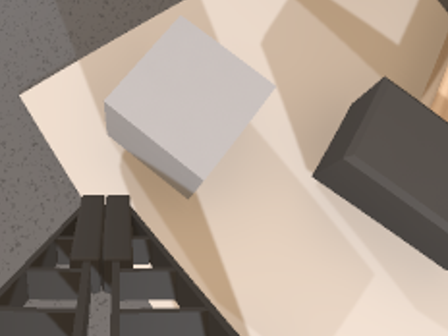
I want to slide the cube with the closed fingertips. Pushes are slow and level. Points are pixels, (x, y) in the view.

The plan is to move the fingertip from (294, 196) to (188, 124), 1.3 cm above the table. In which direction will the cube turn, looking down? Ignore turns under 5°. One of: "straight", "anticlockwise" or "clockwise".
straight
